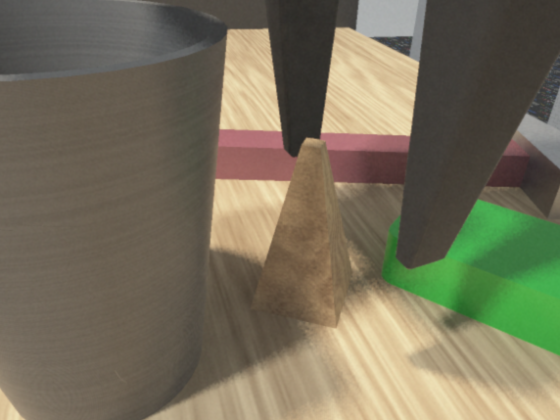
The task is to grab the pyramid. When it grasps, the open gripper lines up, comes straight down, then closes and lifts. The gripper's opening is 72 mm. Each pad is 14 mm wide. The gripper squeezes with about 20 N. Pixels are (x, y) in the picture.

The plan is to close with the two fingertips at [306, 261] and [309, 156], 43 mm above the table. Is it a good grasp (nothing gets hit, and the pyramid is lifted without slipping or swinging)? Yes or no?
Yes
